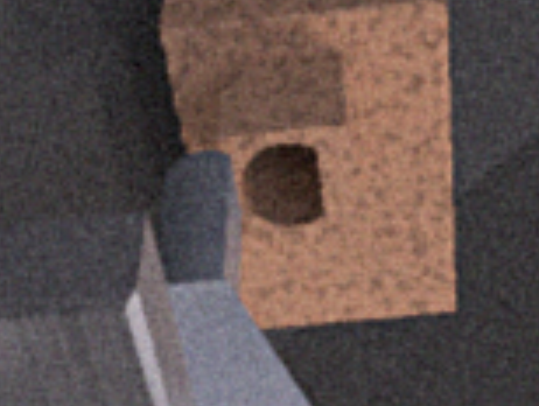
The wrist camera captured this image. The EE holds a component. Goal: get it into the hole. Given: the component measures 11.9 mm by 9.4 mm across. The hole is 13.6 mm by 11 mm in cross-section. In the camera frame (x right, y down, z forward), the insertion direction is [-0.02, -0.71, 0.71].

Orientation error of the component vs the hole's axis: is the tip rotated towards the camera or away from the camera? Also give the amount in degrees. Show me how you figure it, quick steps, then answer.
Tip at (210, 187)
10 mm back along its center line: (207, 234)
If it were straight, that would be at (206, 234)
The difference has a component of 0.2 px towards the camera
At about 6.6 px/mm, that's 0.2 / 6.6 = 0.0 mm
Its tail end leans asin(0.0 / 10) = 0° that way
Answer: 0°
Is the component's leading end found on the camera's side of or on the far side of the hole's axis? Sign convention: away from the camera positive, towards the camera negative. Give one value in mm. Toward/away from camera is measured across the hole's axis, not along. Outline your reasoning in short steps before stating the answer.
Tip at (210, 187), hole at (290, 186)
Gap along the axis ≈ 6.9 mm
Pushed straight in, it lands at (213, 157)
Its miss has a component of 23.8 px towards the camera
Scale that way ≈ 6.31 px/mm
Offset = 23.8 / 6.31 = 3.8 mm
Answer: -3.8
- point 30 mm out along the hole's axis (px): (290, 332)
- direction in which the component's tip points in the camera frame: [-0.02, -0.70, 0.71]
